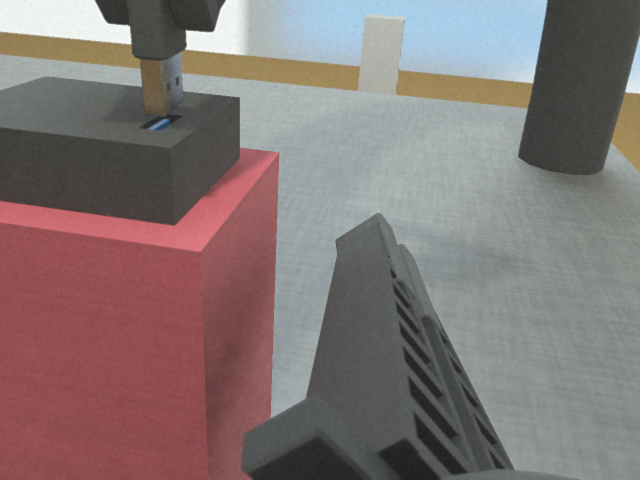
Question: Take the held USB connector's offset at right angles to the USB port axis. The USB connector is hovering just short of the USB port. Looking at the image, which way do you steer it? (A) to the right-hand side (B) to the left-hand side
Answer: B
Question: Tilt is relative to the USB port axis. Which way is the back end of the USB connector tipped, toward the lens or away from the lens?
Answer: Toward the lens
